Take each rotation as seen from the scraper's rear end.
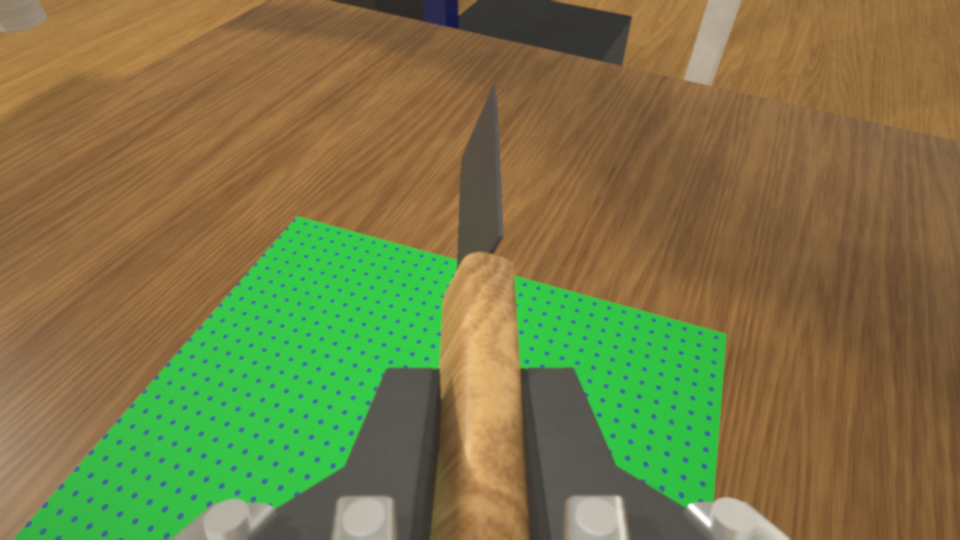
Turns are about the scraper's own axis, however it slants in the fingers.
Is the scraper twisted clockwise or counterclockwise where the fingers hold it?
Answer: Clockwise
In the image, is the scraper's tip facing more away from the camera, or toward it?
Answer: Away
